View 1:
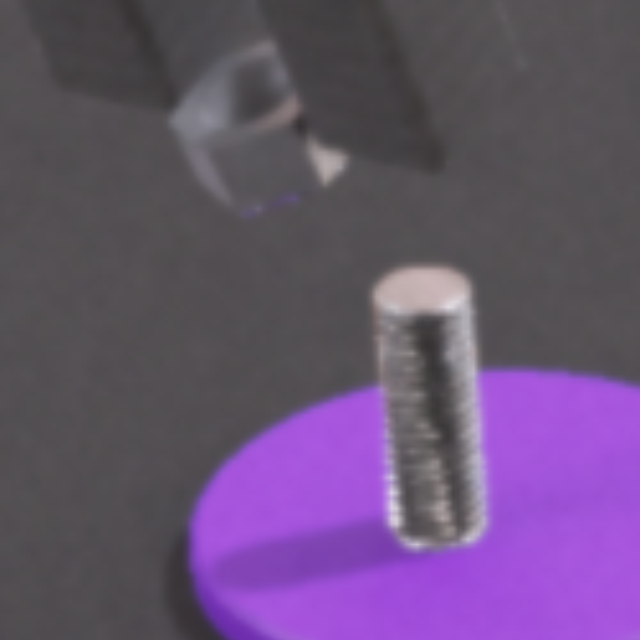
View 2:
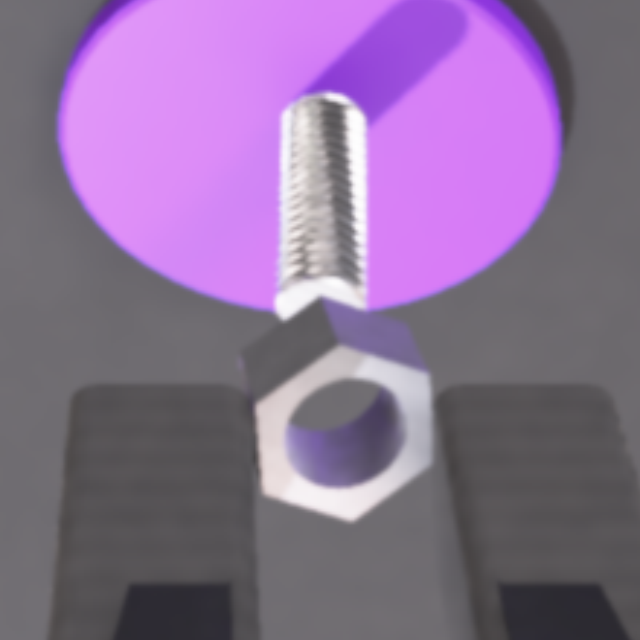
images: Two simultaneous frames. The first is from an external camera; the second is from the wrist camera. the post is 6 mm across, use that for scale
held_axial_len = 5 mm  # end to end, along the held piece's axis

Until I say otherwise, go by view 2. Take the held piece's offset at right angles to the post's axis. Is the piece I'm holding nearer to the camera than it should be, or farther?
It's nearer than it should be.
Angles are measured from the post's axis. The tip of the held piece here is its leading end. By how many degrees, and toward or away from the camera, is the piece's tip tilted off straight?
17 degrees, away from the camera.
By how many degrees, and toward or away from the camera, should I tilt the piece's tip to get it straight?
17 degrees, toward the camera.
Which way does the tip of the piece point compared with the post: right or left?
Left
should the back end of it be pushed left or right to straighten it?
left
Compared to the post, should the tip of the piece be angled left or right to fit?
Right.
